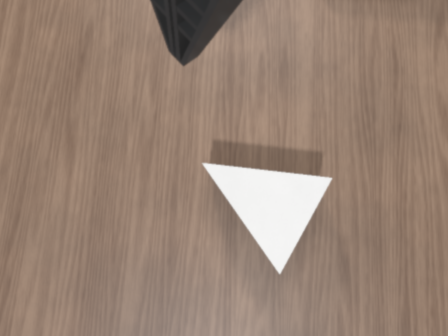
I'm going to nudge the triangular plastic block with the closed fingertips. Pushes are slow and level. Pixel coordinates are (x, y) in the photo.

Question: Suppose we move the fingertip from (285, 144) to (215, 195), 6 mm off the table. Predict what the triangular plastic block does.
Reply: It slides, and turns counterclockwise by about 30° (seen from above).
